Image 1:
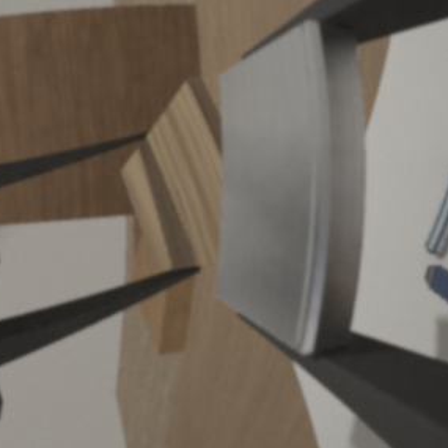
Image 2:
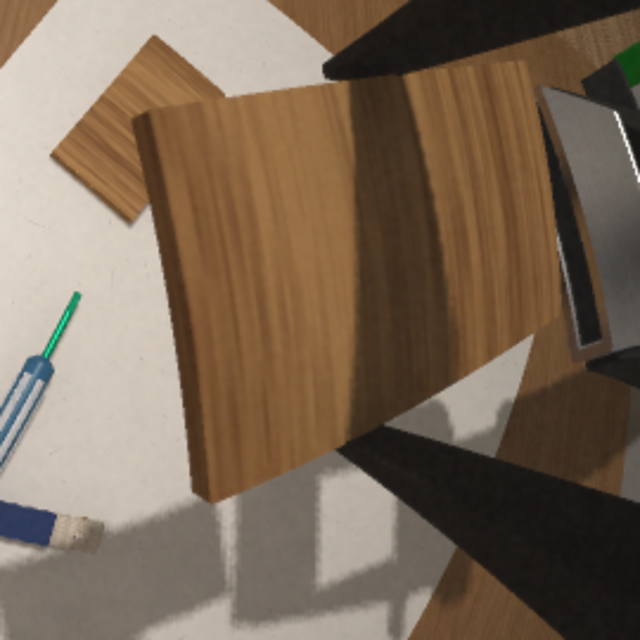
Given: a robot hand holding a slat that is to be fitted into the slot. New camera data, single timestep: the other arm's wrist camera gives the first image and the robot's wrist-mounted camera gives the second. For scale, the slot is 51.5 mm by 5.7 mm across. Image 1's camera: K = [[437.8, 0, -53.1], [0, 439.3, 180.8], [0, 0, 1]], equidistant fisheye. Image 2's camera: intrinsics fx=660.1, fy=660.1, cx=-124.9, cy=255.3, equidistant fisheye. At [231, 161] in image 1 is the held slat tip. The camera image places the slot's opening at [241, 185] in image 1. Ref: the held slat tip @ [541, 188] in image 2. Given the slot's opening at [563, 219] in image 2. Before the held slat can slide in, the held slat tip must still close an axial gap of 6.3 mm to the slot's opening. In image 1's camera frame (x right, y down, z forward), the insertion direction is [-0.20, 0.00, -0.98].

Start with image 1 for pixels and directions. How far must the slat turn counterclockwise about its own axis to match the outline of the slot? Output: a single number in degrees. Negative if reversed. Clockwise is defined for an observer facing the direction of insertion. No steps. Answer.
19
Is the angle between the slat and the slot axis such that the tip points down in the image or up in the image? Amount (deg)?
Up, 14°
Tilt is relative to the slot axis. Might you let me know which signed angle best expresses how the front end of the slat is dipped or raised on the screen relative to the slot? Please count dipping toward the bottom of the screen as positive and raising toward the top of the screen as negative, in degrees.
-14°
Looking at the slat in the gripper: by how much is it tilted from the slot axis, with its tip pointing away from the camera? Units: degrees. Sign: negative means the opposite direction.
1
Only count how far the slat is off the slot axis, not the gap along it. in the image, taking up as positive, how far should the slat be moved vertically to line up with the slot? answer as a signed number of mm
-6.3 mm
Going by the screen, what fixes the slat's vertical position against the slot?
Bring it lower
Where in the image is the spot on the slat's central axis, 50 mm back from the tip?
[175, 199]
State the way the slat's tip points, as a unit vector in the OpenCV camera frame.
[-0.18, -0.24, -0.96]
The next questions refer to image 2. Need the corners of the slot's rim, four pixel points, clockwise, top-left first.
[519, 113], [535, 101], [600, 339], [579, 346]
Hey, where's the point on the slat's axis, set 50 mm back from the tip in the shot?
[412, 238]
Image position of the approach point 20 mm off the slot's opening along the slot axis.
[516, 215]
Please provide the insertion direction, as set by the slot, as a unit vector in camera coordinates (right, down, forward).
[1.00, 0.01, -0.01]
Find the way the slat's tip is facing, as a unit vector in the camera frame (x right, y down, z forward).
[0.97, -0.21, 0.07]
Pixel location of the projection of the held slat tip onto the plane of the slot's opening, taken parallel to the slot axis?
[555, 190]
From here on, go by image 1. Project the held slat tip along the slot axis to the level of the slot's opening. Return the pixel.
[241, 160]
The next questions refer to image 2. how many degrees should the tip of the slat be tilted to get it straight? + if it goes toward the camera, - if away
+7°
